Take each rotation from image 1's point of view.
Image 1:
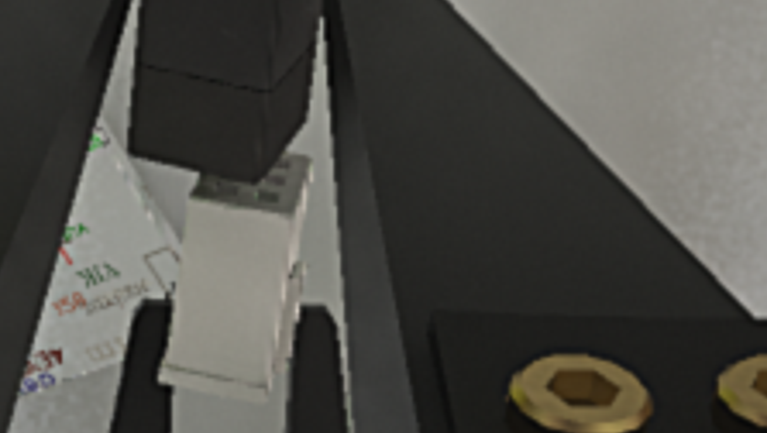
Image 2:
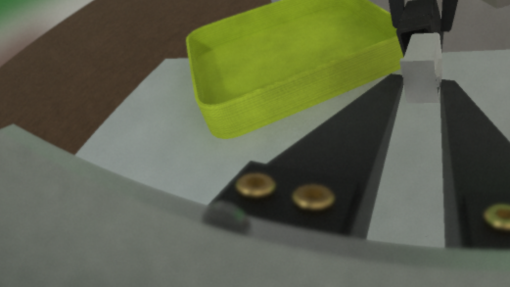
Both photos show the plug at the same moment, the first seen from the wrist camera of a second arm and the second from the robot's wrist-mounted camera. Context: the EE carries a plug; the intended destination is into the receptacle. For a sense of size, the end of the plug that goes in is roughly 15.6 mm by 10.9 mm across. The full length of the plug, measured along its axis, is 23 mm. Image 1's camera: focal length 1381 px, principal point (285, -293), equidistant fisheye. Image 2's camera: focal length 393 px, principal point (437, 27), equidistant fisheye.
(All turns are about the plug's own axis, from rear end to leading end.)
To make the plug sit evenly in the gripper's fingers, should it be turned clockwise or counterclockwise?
Counterclockwise
